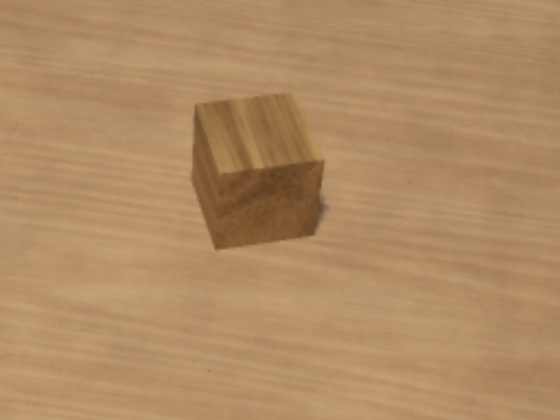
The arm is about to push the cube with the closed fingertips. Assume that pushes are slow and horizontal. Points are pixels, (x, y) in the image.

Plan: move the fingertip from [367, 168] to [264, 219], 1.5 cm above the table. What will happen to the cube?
It slides, and turns clockwise by about 45° (seen from above).
